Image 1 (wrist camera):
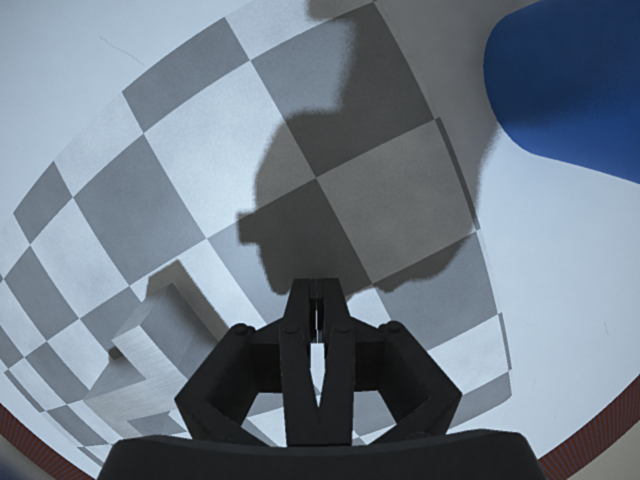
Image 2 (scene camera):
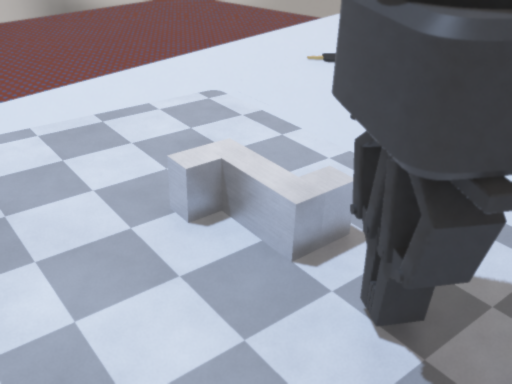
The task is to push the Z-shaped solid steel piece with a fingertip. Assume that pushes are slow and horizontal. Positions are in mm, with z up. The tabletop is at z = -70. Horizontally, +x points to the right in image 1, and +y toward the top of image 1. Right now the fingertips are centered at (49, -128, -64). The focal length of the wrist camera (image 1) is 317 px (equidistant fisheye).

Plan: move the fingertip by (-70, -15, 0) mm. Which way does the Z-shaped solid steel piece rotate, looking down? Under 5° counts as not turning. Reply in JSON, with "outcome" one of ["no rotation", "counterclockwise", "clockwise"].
{"outcome": "counterclockwise"}

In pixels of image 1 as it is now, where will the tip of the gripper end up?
(167, 325)

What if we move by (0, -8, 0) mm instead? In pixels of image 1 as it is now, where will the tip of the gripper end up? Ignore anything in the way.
(316, 316)
